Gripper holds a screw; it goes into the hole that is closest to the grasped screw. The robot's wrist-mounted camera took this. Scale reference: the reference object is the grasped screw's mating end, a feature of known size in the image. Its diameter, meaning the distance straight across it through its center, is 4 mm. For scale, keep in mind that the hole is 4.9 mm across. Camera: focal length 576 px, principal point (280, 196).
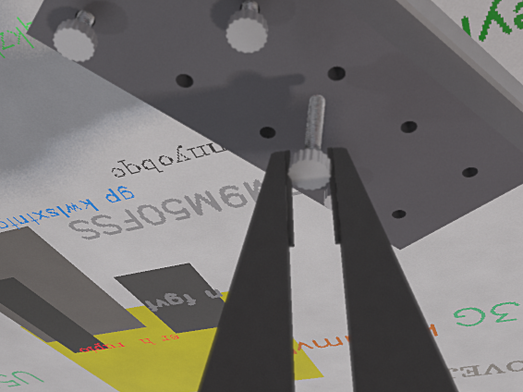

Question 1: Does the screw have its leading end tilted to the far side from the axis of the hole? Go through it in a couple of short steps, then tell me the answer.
Leading end at (317, 100)
20 mm back along its center line: (311, 152)
If it were straight, that would be at (317, 156)
The difference has a component of 4.1 px to the near side
At about 2.95 px/mm, that's 4.1 / 2.95 = 1.4 mm
Its rear end leans asin(1.4 / 20) = 4° that way, so its leading end points to the far side
So: Yes

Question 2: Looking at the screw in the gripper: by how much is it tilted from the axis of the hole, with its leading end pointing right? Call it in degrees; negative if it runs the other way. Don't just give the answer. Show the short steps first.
Leading end at (317, 100)
20 mm back along its center line: (311, 152)
If it were straight, that would be at (317, 156)
The difference has a component of 6.1 px left
At about 4.26 px/mm, that's 6.1 / 4.26 = 1.4 mm
Its rear end leans asin(1.4 / 20) = 4° that way, so its leading end points right
So: 4
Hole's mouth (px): (336, 73)
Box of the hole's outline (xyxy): [327, 66, 345, 80]
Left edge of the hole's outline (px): (327, 74)
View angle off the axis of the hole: 38 deg
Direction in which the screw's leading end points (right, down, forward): [0.11, -0.72, 0.68]
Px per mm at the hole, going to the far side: 3.0
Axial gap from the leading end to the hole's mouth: 10.6 mm
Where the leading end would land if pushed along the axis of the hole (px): (317, 74)
